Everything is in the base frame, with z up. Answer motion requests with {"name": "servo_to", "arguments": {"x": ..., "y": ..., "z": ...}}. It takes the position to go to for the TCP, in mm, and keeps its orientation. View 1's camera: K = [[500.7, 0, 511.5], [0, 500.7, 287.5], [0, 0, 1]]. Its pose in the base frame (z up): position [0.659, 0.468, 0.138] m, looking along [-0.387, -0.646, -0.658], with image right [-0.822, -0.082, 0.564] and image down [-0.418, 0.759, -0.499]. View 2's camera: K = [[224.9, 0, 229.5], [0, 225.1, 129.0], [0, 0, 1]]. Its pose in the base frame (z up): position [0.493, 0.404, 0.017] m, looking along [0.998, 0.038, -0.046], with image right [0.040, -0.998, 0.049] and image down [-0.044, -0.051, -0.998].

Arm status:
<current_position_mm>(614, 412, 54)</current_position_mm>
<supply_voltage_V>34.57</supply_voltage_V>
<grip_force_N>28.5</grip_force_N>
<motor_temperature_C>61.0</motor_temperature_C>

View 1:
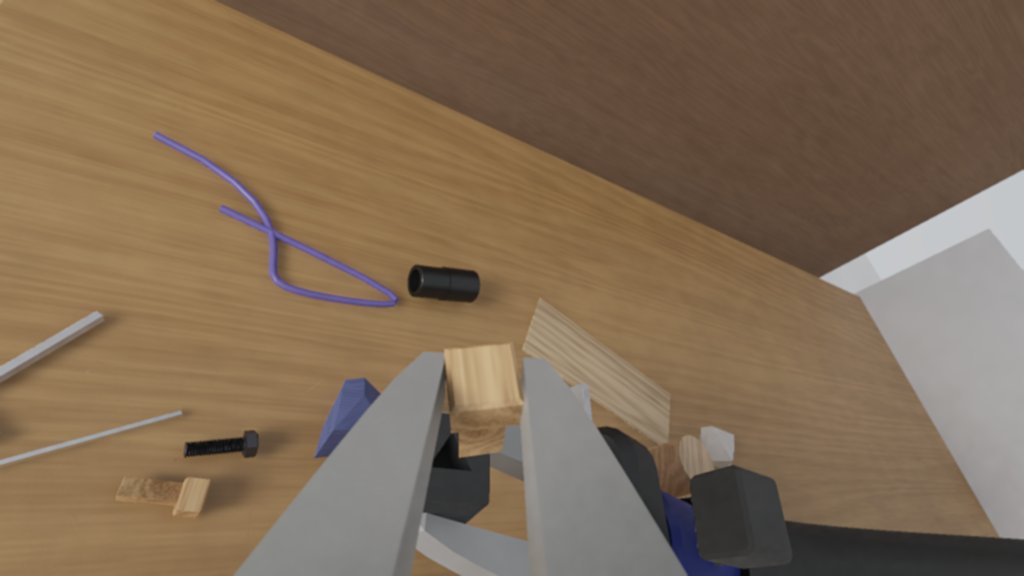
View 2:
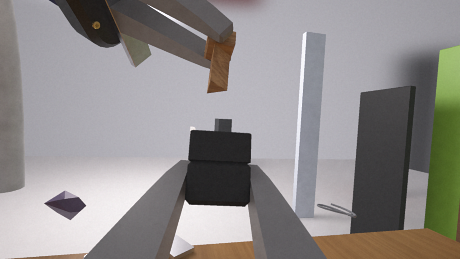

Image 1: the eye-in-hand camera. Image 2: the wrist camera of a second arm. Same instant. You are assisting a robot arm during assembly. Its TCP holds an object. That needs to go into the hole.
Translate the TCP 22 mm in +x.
{"name": "servo_to", "arguments": {"x": 636, "y": 412, "z": 54}}
